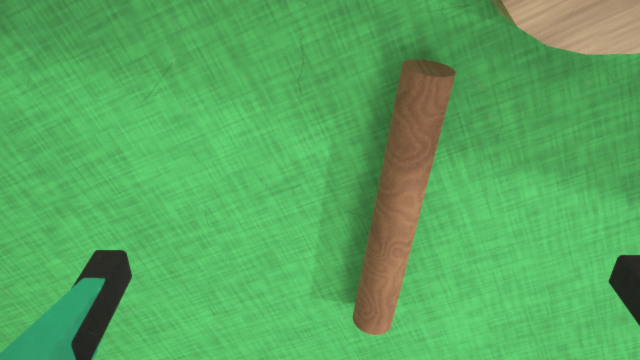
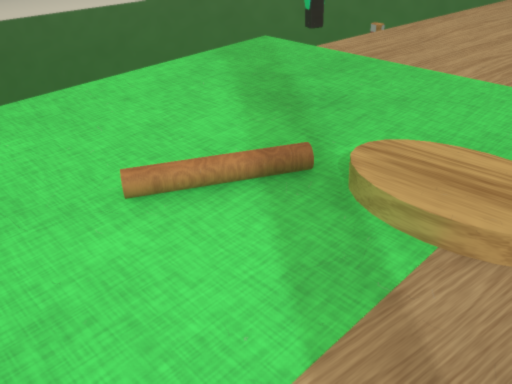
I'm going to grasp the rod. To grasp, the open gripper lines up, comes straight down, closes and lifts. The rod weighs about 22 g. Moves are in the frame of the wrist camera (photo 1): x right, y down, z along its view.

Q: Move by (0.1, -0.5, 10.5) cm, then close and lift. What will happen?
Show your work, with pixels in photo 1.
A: Open fingertips: (226, 210) and (472, 212)
Their height above the table: 0.9 cm
Way in: clear.
The fingers overlap it by 1.0 cm from their tips.
Width at the pads: 1.8 cm
Once gripped, the pads press on it head-on.
Weight: about 22 g
Center of mass: (396, 212), 0.1 cm horizontally from the middle of where it's gripped
The pads can hold that.
Answer: It's held firmly, and lifts cleanly.
